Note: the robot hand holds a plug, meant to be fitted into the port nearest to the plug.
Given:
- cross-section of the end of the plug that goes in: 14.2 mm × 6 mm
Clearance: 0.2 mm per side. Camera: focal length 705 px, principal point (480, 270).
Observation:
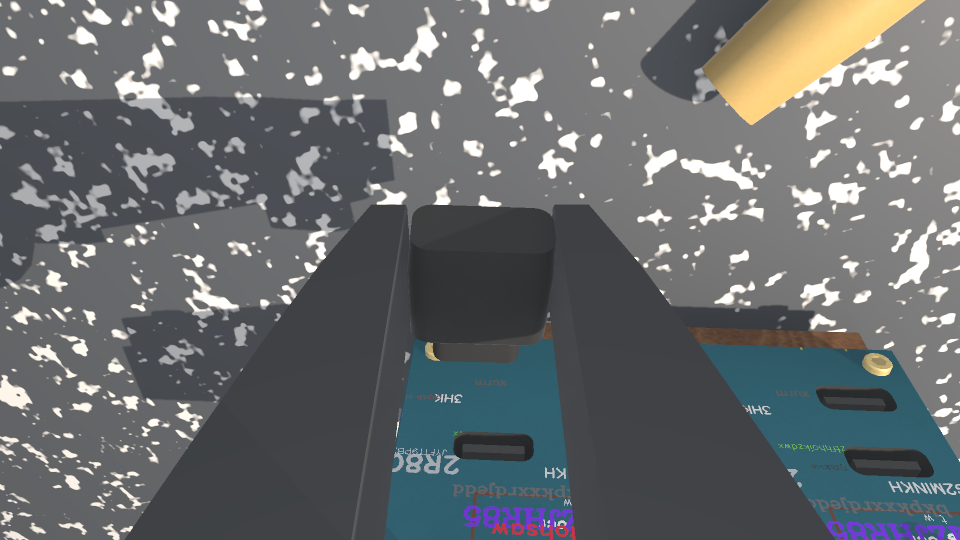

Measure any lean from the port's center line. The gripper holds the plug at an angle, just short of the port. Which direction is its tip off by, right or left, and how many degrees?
Left, 2.5 degrees
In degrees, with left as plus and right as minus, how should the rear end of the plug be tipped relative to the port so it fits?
+2.5°
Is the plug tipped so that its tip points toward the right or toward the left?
Its tip points toward the left.
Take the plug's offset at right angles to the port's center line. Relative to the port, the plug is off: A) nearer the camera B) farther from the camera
B
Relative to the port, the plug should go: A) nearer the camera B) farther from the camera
A
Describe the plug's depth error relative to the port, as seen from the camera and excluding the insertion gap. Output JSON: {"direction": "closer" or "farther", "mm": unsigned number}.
{"direction": "farther", "mm": 2.9}
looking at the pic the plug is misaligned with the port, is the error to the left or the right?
to the left
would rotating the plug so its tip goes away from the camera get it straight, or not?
no
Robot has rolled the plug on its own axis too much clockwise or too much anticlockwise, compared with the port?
anticlockwise
